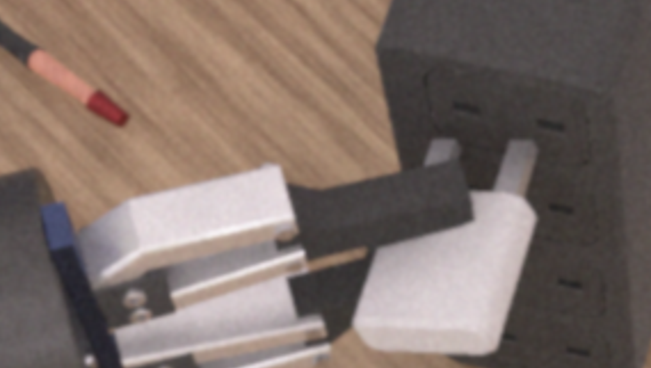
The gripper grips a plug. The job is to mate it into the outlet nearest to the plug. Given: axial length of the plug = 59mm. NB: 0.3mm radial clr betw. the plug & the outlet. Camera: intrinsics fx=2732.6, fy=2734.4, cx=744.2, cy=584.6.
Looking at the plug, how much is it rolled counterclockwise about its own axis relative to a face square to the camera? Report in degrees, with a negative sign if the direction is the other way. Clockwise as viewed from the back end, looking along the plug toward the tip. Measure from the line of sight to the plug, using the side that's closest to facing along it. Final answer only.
32
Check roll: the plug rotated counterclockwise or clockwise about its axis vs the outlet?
Counterclockwise
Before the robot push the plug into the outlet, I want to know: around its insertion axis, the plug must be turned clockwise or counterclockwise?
Clockwise
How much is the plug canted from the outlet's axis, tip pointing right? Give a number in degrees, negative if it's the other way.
-1
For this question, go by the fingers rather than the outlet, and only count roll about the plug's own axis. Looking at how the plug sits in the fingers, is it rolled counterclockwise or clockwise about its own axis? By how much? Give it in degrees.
Counterclockwise, 18°
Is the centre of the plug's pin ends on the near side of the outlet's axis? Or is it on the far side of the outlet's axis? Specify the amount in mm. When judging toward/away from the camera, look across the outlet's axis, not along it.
Far side, 12.1 mm
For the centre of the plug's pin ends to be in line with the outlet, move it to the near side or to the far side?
Near side
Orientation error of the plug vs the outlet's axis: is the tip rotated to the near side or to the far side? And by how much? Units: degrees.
Far side, 1°
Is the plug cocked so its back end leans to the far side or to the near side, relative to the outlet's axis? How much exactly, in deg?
Near side, 1°
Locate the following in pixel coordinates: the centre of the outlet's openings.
(508, 118)
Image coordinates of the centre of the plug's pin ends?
(485, 142)
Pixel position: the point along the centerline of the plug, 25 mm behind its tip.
(459, 224)
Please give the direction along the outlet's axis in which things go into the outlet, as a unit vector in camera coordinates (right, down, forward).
[0.24, -0.89, 0.39]
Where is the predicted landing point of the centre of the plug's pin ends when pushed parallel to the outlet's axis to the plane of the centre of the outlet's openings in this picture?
(487, 137)
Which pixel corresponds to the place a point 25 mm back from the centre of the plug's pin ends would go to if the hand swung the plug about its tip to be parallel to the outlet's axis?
(458, 224)
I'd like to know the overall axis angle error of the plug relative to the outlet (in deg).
1°
